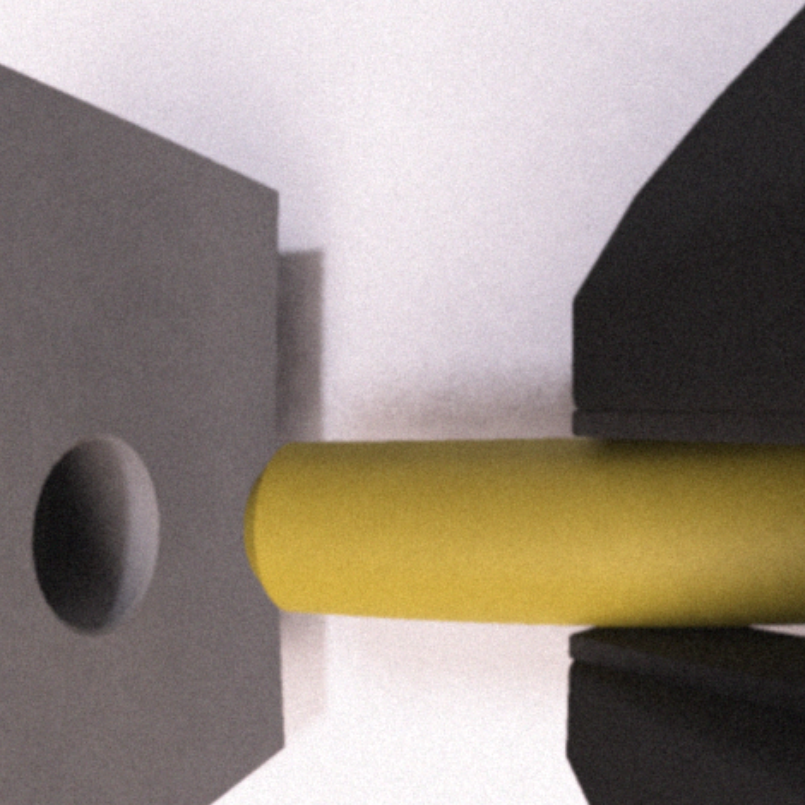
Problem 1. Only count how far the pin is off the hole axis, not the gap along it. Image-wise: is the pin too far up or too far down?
Too far up
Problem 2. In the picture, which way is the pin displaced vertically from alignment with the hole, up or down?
Up
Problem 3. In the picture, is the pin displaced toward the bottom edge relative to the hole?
No
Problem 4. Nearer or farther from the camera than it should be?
farther
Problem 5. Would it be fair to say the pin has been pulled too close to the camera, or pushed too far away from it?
pushed
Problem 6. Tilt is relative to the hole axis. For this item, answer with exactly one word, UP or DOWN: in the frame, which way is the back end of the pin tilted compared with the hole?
UP
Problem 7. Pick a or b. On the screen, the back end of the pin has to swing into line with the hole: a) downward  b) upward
a
